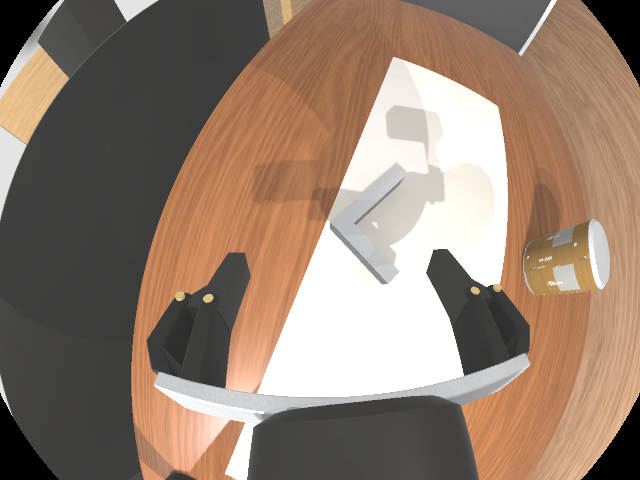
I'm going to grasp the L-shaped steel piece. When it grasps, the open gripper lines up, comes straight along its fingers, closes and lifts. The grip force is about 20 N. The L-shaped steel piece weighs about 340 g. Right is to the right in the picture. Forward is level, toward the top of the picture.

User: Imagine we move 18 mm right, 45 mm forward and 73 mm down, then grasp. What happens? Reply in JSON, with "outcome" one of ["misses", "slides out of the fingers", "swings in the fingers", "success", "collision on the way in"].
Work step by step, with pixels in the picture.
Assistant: Open fingertips: [297, 224] and [407, 224]
Their height above the table: 11 mm
Way in: clear.
The fingers overlap it by 22 mm from their tips.
Width at the pads: 37 mm
Once gripped, the pads press on it about 25° from head-on.
Weight: about 340 g
Center of mass: [369, 221]
The pads can hold that.
Answer: {"outcome": "success"}

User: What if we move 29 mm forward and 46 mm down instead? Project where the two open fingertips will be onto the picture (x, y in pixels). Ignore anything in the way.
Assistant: [269, 234] and [399, 233]

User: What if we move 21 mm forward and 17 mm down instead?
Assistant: [258, 235] and [415, 233]

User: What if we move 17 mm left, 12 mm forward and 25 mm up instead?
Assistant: [200, 232] and [418, 228]

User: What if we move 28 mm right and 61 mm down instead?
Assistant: [306, 274] and [425, 270]
